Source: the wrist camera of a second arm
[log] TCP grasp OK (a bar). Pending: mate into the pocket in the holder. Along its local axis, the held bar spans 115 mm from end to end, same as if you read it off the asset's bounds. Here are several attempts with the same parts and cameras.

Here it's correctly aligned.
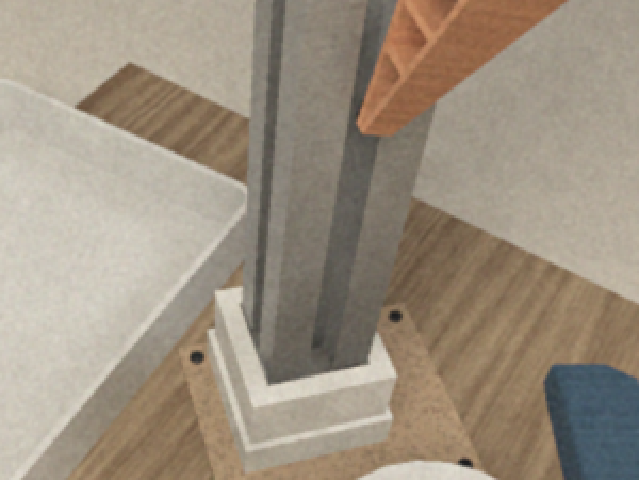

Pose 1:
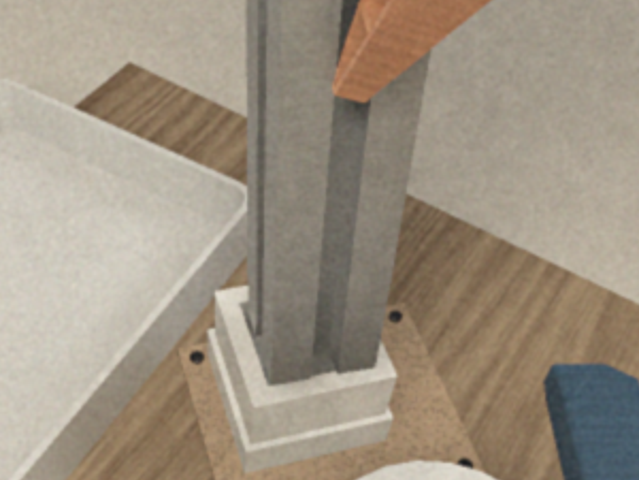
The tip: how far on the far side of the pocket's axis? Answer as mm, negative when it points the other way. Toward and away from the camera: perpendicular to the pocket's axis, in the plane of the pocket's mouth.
-6.4
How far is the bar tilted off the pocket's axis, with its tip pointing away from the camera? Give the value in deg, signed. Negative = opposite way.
-5.5
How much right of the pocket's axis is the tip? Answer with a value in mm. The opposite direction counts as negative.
2.1

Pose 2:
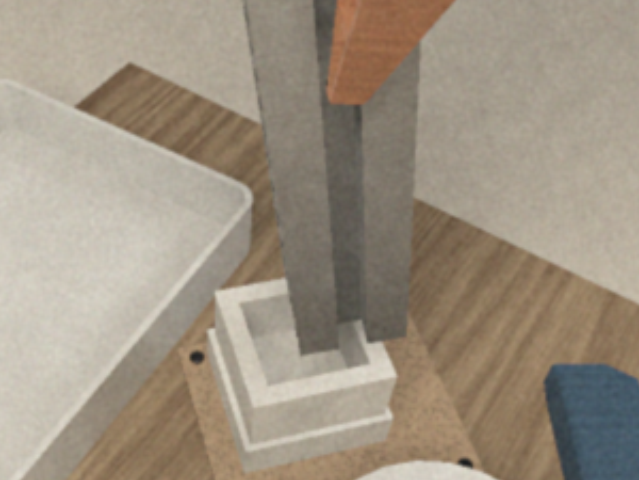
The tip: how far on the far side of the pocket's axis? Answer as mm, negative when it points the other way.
3.2
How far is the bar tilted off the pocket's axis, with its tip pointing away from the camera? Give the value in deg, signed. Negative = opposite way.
4.6
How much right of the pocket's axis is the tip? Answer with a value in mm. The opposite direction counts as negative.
10.1

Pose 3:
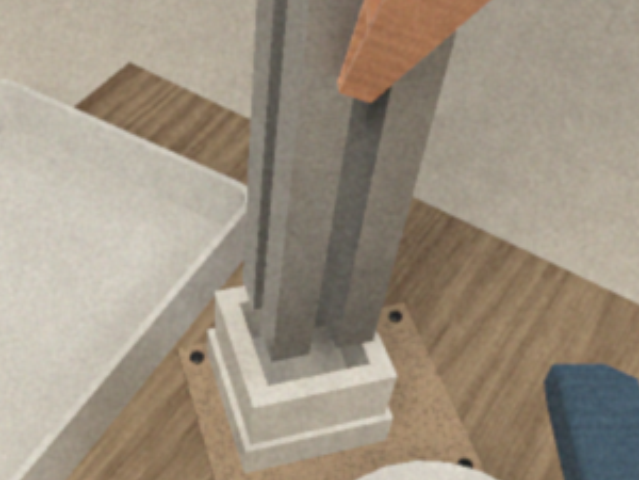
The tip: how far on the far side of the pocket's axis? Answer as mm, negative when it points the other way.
0.2
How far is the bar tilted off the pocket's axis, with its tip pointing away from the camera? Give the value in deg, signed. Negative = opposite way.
-0.1
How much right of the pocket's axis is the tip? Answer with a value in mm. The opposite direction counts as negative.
0.0

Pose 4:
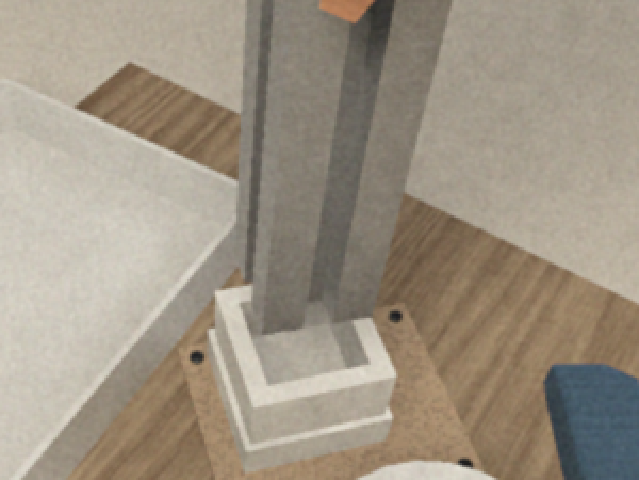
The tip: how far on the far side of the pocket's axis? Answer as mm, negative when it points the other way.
-4.2
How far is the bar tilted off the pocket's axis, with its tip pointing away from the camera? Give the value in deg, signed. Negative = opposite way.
-2.4
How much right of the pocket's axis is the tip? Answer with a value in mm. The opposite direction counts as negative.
-2.4
